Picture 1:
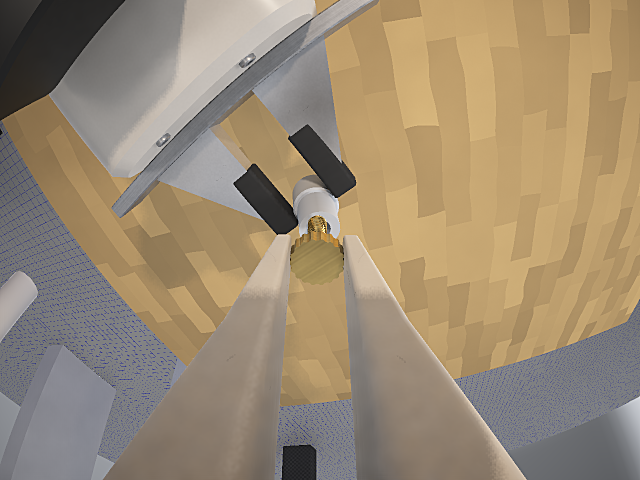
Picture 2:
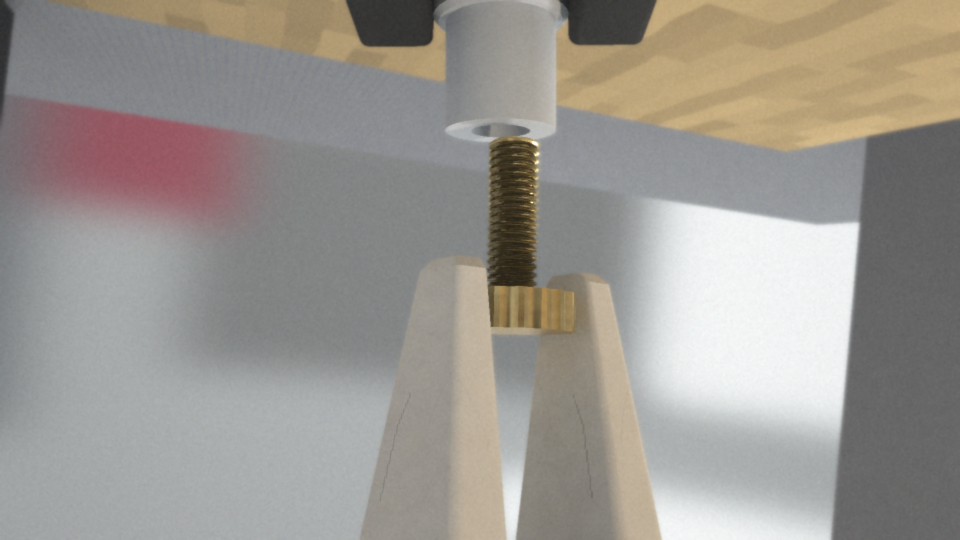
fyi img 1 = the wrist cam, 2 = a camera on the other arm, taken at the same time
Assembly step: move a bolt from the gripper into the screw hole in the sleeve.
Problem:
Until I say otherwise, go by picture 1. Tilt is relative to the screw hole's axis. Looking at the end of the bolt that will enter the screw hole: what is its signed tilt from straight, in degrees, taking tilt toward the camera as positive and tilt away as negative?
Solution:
-5.5°
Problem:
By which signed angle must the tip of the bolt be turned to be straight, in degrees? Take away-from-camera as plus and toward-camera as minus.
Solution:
-5.5°
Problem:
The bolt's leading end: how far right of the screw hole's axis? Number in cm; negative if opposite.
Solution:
-0.04
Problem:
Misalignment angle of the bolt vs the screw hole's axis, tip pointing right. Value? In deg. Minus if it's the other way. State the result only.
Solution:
4.4
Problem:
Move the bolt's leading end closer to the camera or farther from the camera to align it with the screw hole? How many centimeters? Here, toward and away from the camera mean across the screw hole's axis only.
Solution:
Farther, 0.39 cm
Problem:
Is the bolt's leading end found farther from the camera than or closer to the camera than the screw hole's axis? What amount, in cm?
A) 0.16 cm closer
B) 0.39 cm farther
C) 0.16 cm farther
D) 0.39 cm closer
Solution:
D
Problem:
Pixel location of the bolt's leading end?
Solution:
[317, 223]
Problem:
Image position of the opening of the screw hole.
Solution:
[319, 229]
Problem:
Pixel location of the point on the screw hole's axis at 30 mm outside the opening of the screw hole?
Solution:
[330, 295]
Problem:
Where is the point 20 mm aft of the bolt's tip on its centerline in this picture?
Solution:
[317, 259]
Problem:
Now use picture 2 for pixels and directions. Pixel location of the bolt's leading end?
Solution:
[514, 143]
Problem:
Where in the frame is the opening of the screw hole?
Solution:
[500, 131]
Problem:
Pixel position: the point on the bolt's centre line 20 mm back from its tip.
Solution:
[511, 315]
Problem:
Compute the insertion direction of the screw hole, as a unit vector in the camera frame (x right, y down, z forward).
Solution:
[0.00, -1.00, 0.03]
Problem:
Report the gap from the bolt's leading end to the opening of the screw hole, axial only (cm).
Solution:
0.23 cm
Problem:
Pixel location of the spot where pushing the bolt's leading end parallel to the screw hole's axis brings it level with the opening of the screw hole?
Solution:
[514, 124]
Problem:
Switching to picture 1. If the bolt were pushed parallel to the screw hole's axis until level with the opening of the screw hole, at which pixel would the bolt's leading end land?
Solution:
[316, 219]
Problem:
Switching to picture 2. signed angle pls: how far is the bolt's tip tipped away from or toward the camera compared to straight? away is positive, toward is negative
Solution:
+6.9°
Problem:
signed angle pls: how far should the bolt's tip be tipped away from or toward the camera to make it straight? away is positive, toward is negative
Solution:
-6.9°
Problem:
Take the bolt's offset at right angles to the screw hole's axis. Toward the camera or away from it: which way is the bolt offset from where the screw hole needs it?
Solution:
Toward
